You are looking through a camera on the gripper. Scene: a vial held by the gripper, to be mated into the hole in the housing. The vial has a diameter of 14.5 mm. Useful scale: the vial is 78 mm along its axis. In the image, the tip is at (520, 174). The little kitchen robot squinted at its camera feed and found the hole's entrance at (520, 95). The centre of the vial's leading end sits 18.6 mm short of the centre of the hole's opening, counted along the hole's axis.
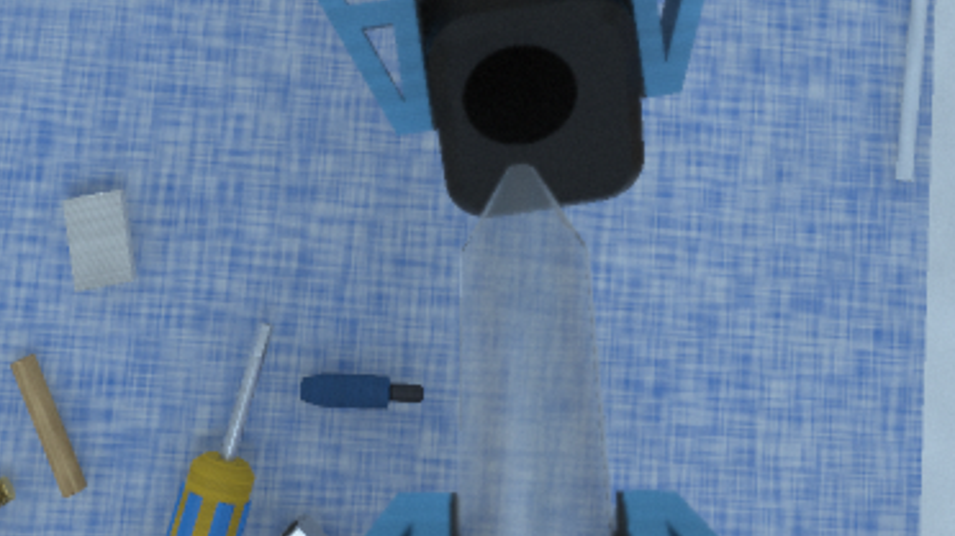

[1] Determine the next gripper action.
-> Tilt the vial's rear end 8.6° to the right and 12.1° toward the viewer, pivoting on its tip. Move the vial 2.4 mm to the right and 0.7 mm away from the viewer. Then push it straight in.
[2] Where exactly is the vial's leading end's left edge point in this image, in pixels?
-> (506, 176)
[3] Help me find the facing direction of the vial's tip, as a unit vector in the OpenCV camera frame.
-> [0.00, -0.61, 0.79]
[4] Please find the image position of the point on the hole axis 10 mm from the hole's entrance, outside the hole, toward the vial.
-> (531, 135)
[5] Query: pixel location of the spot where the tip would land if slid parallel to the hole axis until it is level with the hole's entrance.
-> (501, 96)
